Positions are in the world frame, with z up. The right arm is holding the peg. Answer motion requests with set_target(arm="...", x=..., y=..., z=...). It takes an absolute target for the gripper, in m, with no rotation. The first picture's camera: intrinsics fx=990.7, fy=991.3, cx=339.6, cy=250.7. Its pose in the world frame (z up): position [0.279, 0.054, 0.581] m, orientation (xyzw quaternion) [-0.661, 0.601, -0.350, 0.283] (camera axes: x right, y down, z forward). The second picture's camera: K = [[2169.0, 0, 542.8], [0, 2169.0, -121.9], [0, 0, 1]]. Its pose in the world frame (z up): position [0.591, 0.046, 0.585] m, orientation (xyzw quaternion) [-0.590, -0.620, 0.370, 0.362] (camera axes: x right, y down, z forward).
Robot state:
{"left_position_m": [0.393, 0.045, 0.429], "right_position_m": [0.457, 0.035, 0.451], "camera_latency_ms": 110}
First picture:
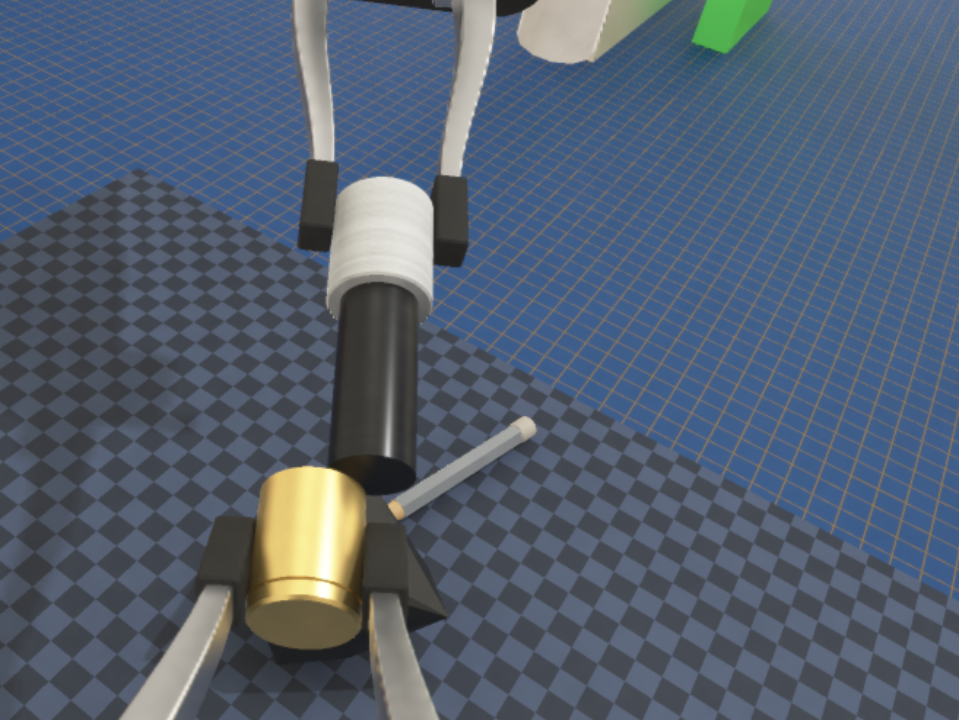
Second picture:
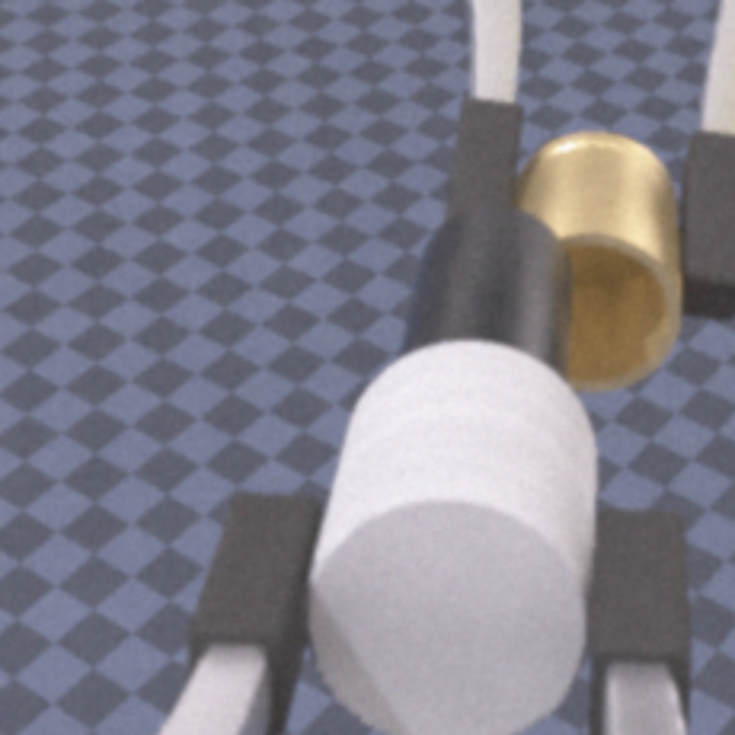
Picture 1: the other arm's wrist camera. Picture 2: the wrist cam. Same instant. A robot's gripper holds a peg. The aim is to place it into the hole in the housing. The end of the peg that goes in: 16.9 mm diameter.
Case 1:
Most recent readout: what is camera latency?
110 ms
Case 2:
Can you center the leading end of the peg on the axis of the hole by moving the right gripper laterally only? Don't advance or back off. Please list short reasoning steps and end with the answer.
Now at [0.457, 0.035, 0.451]
Move by [0.001, 0.010, -0.005]
x: 0.457 + 0.001 = 0.458
y: 0.035 + 0.010 = 0.045
z: 0.451 - 0.005 = 0.446
=> set_target(arm="right", x=0.458, y=0.045, z=0.446)
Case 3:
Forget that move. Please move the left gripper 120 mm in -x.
set_target(arm="left", x=0.273, y=0.045, z=0.429)
